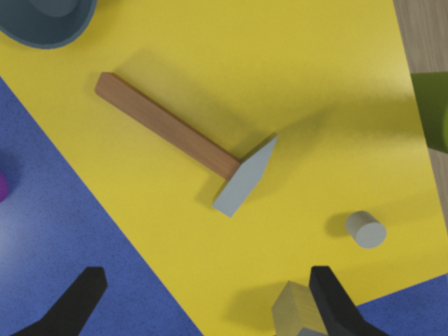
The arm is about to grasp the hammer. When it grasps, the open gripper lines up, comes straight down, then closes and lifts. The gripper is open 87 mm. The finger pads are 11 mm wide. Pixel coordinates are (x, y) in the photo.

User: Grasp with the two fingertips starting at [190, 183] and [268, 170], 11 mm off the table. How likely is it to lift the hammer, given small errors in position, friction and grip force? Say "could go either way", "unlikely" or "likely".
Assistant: likely
